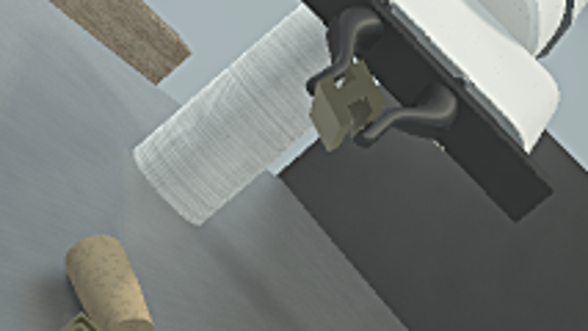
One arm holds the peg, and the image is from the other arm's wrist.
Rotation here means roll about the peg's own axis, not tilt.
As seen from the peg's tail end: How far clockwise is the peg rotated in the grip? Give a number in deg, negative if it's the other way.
-16

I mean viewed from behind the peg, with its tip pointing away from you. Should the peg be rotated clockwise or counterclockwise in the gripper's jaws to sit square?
Clockwise

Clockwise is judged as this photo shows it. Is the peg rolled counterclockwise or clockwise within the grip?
Clockwise
